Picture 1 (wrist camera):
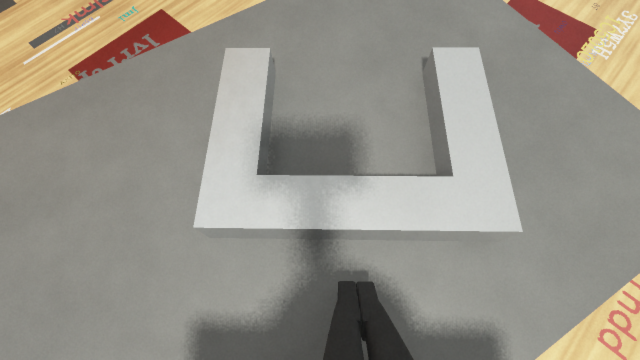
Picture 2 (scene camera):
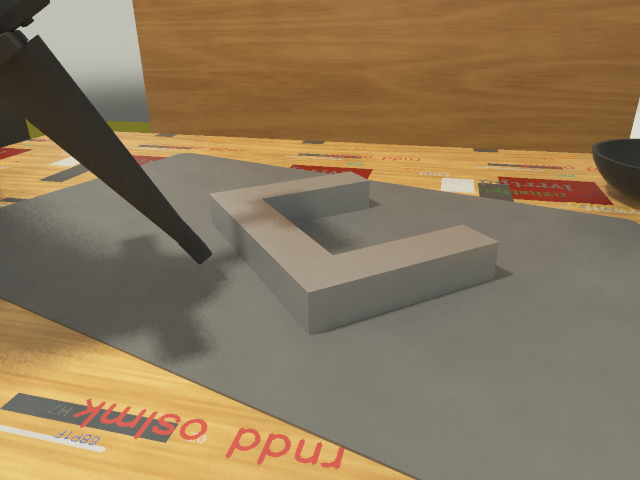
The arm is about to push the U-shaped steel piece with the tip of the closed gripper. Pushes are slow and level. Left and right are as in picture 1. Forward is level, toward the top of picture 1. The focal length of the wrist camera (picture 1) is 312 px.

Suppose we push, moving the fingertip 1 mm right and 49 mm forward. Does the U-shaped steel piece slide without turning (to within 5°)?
Yes

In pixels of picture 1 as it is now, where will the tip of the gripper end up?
[352, 189]

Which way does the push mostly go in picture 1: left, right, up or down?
up

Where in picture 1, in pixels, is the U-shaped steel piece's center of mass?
[351, 157]
